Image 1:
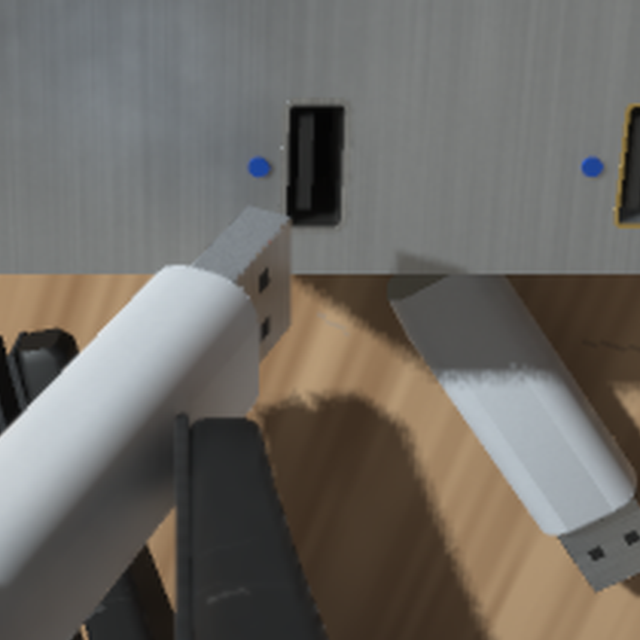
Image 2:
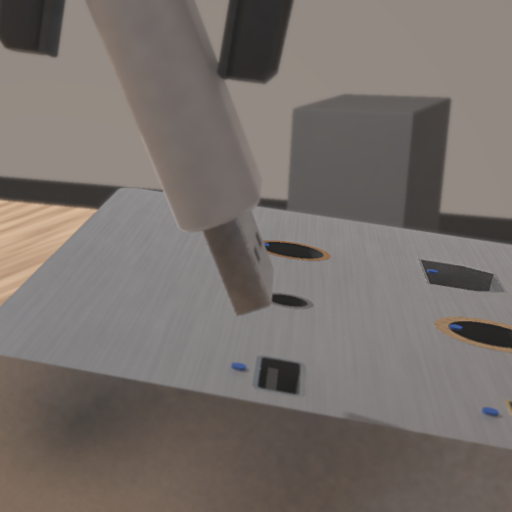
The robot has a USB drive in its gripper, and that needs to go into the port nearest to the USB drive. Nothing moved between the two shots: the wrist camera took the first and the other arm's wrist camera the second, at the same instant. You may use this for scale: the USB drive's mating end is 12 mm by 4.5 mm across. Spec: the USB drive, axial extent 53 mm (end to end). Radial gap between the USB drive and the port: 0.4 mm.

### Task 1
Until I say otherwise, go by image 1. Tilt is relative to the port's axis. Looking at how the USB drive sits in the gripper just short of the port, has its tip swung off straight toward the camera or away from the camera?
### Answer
Its tip has swung 3° toward the camera.
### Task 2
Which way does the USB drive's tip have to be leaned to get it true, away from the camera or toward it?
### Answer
Away
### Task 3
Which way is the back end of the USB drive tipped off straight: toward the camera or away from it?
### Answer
The back end is tipped away from the camera.
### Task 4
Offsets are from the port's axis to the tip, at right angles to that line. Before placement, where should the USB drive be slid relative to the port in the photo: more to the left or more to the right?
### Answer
It should be slid more to the right.
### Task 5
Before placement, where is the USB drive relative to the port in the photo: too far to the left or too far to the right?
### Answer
It's too far to the left.
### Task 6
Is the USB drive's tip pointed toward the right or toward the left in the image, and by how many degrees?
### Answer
Toward the right, 30°
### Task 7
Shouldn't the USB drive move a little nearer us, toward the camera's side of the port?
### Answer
Yes
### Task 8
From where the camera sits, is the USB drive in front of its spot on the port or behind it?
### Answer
behind
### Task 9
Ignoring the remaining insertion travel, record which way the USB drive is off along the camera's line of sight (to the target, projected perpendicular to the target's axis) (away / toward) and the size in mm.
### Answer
Away, 3.9 mm
